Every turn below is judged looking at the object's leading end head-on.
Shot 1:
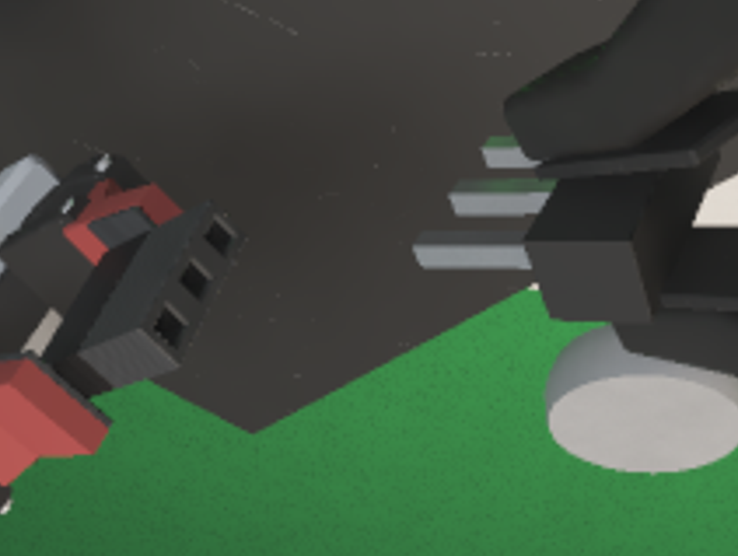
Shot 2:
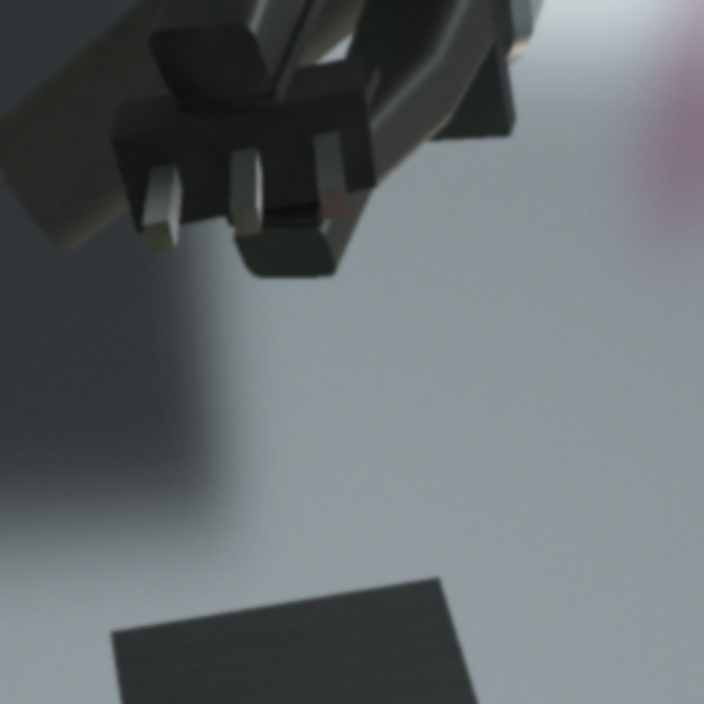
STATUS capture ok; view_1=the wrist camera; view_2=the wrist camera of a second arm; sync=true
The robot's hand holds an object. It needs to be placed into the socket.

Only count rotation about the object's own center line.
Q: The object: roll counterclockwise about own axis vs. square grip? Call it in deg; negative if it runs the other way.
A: -10
